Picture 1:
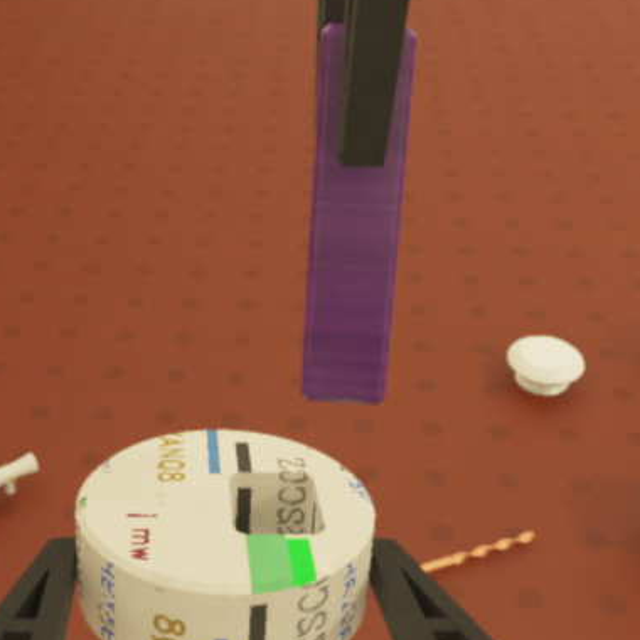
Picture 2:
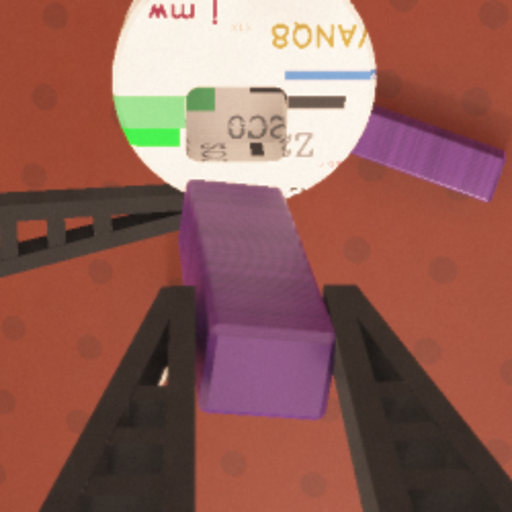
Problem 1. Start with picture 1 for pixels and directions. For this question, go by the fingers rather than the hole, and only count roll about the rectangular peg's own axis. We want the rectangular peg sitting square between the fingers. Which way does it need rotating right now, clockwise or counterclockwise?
It needs rotating counterclockwise, by 7°.
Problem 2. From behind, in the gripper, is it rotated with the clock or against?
with
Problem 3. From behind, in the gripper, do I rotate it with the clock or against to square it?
against
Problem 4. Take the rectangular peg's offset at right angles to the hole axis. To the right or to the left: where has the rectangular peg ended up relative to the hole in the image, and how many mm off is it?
To the right, 8.5 mm
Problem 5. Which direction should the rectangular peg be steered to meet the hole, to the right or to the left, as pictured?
It should be steered to the left.
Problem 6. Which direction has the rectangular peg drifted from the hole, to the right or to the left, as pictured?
It has drifted to the right.
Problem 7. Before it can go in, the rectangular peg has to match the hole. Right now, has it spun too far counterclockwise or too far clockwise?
clockwise
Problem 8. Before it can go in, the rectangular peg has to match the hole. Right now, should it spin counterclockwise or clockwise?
counterclockwise
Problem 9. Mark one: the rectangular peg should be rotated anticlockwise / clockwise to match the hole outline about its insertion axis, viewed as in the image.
anticlockwise
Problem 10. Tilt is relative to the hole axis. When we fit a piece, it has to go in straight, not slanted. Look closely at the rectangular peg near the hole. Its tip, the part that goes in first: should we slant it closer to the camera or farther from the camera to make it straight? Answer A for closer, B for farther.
B
